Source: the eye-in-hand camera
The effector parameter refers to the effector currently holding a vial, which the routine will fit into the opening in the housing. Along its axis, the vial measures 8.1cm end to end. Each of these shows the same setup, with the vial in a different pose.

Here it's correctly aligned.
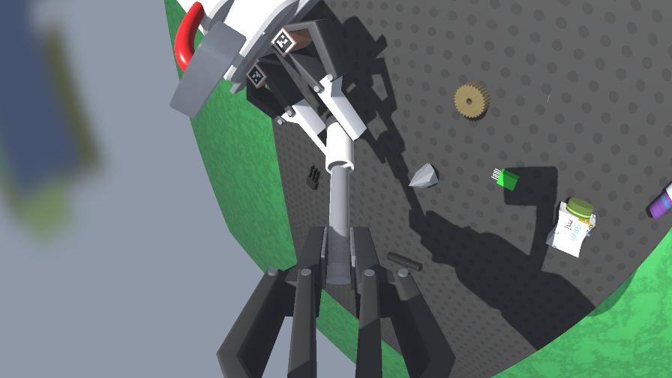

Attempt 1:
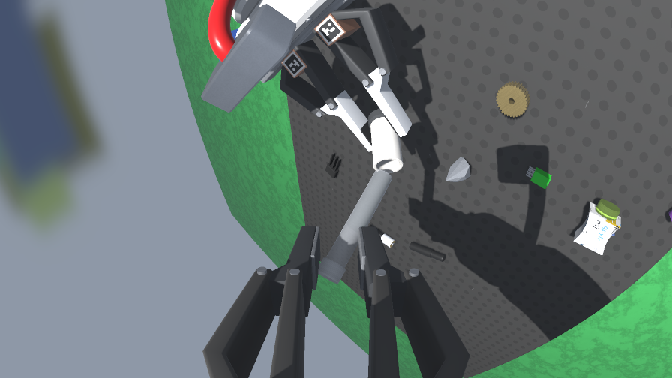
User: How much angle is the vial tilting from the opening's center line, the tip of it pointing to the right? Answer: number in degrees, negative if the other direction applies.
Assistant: 28

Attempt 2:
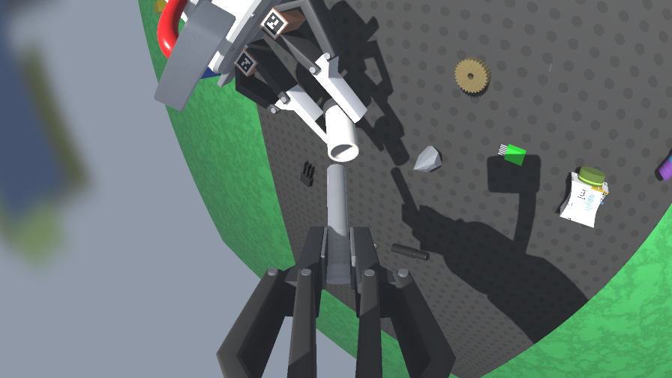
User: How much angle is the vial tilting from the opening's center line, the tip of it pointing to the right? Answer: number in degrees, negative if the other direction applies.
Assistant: 3
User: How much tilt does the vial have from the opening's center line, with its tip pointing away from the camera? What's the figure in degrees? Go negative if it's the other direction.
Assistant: -2

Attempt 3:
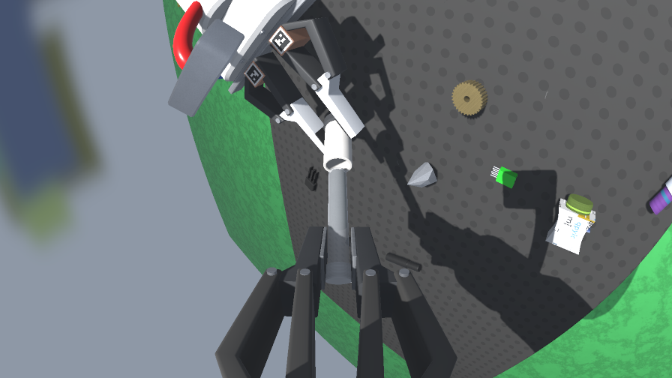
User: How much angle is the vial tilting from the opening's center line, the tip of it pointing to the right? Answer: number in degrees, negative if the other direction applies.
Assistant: -1
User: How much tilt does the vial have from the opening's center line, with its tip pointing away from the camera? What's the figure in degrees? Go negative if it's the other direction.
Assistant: 2

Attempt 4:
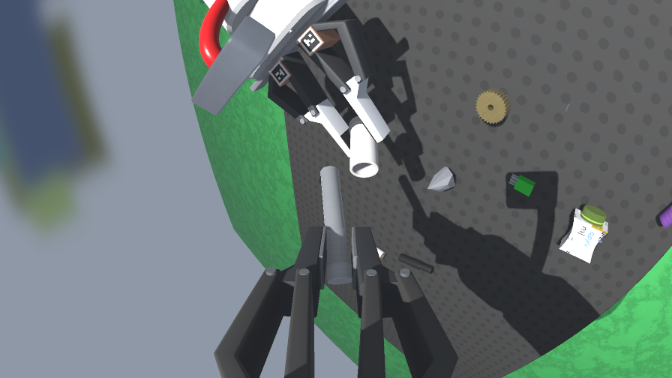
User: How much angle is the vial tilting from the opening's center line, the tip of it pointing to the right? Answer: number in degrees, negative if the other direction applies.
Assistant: -8
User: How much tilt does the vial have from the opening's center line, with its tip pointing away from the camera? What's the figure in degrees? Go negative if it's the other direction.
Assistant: 1

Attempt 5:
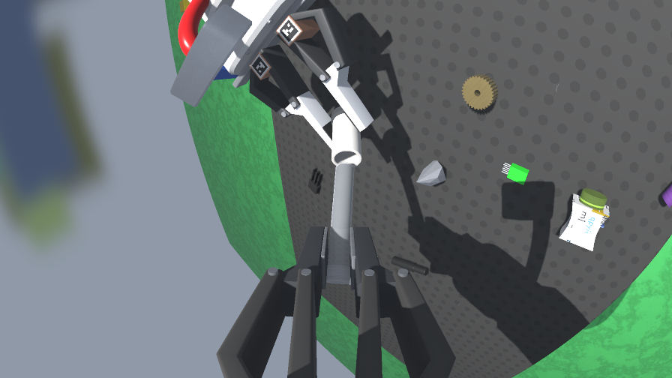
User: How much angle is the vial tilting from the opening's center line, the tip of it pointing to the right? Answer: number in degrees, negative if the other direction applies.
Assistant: 4
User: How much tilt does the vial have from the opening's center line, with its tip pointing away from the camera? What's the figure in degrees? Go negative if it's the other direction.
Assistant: -8

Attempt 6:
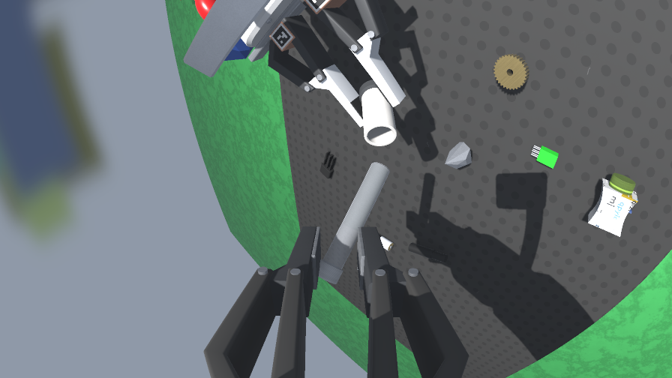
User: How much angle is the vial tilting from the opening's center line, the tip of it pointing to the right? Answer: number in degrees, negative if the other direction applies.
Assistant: 29
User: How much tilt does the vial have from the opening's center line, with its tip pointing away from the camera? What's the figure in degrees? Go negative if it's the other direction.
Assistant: -14
